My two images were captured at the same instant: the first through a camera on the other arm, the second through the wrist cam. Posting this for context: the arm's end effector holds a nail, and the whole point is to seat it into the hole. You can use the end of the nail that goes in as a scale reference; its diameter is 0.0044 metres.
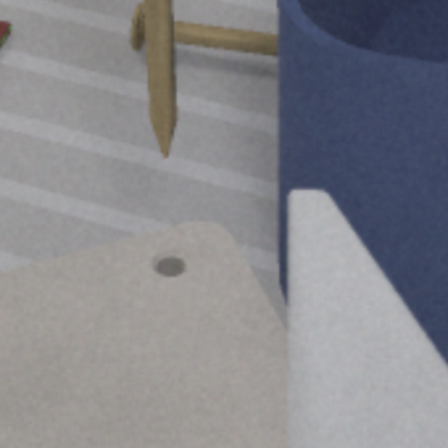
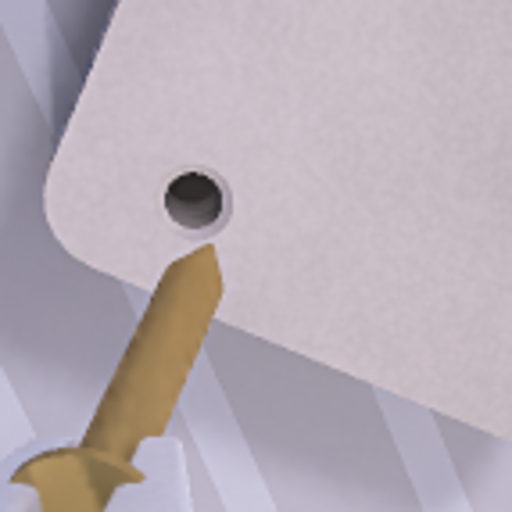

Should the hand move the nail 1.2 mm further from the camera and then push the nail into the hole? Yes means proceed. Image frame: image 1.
No. Swing the nail's tail end 18° nearer to the camera, pivoting on its tip. Then make that move, and push it straight in.
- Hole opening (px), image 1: [171, 263]
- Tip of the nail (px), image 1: [165, 158]
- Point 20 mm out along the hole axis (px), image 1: [165, 171]
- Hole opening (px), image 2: [193, 202]
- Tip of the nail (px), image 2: [210, 247]
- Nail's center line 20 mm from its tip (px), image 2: [153, 371]
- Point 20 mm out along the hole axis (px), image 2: [198, 249]
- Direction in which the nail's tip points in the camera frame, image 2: [0.00, -0.53, 0.85]
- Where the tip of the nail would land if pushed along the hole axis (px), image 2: [203, 191]
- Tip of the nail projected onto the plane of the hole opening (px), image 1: [171, 268]
